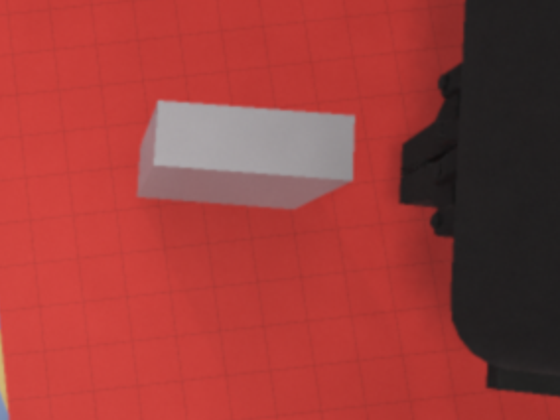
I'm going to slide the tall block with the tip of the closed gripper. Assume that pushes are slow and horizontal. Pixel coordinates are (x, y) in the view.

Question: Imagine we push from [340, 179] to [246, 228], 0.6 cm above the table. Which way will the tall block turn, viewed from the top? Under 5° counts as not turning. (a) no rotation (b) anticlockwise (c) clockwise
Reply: c
